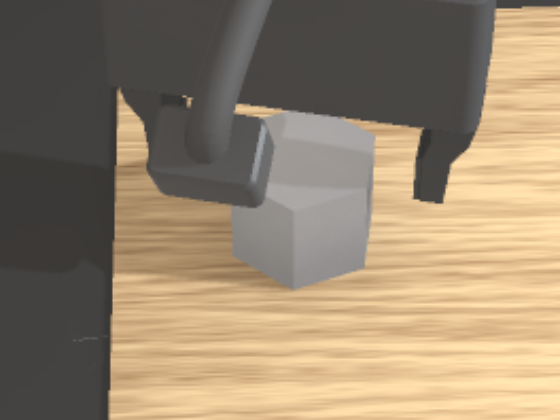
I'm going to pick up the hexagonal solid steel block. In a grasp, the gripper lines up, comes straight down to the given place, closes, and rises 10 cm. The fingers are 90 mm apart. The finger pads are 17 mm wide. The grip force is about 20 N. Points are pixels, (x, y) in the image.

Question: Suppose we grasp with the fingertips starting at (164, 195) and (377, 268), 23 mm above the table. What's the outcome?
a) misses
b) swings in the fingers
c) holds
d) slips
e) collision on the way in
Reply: d
